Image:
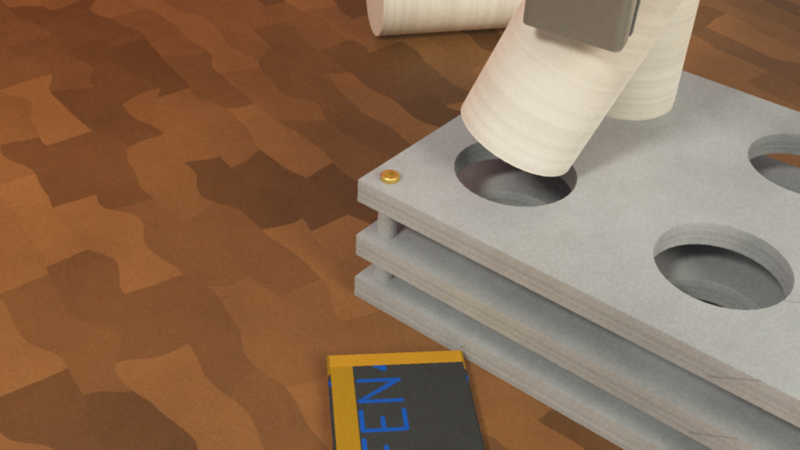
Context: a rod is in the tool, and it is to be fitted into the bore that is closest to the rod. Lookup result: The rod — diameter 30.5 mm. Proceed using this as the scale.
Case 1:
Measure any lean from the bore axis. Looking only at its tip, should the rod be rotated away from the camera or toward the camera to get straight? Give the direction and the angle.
Away from the camera, 4°
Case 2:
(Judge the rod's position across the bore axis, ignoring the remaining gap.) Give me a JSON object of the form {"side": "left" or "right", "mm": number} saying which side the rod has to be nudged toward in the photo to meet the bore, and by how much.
{"side": "right", "mm": 1.1}
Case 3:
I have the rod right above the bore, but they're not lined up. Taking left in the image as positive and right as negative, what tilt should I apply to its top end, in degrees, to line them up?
22°
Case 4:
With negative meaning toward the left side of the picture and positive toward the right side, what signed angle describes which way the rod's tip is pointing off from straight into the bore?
-22°
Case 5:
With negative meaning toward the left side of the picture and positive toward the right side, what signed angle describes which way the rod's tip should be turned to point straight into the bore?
+22°
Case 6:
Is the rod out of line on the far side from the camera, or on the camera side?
On the far side from the camera, 1.8 mm.
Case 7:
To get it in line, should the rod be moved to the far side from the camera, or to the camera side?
To the camera side, 1.8 mm.
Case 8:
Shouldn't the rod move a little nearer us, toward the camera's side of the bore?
Yes
